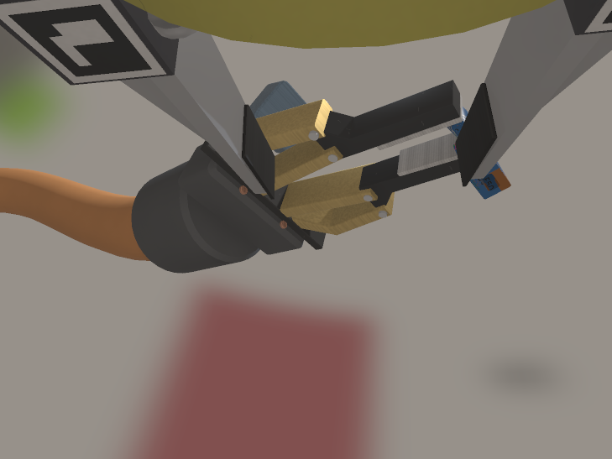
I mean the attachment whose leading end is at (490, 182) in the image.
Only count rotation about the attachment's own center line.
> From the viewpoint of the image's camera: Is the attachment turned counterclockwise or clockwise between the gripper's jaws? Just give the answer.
counterclockwise
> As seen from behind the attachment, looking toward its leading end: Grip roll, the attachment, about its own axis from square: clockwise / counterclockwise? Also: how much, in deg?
clockwise, 5°
